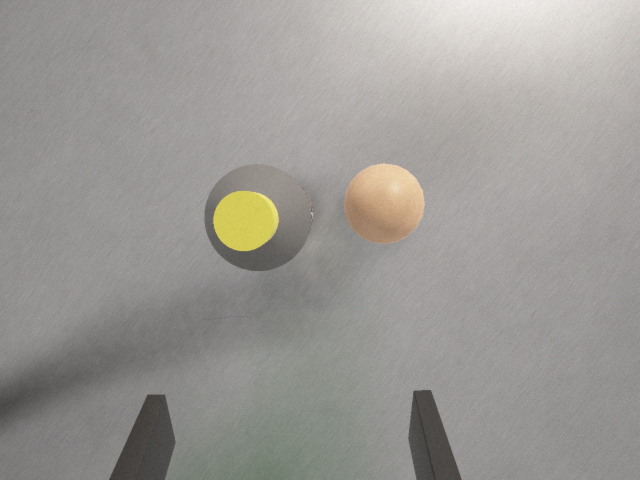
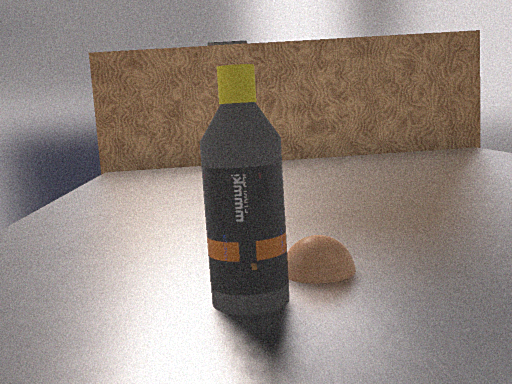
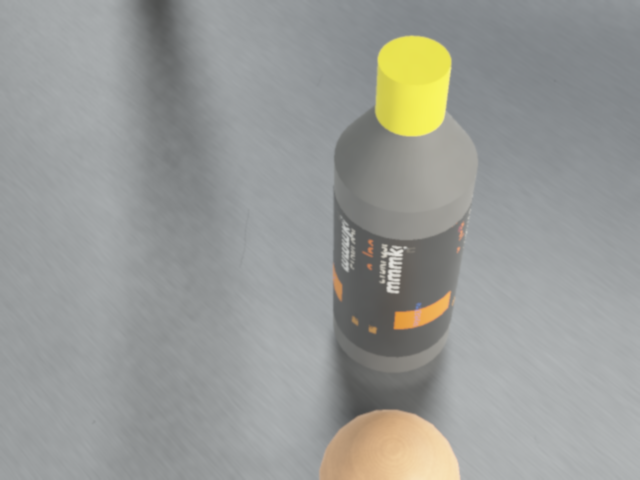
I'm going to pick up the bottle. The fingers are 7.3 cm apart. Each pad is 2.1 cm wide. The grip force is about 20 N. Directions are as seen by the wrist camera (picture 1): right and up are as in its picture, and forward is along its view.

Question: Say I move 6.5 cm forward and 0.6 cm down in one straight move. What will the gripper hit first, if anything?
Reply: Nothing

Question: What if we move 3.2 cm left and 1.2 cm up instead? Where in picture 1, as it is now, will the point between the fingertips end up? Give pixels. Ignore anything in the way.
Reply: [185, 378]

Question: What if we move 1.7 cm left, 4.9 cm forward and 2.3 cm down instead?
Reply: [255, 430]

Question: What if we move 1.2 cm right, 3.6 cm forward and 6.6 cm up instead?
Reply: [328, 209]

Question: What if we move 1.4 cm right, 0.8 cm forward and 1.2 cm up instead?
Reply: [336, 369]

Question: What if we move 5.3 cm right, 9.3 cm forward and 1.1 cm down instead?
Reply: [409, 372]

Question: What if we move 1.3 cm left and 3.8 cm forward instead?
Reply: [263, 381]

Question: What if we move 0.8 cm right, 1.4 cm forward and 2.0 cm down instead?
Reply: [316, 462]

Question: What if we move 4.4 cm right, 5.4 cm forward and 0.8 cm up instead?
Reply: [405, 352]
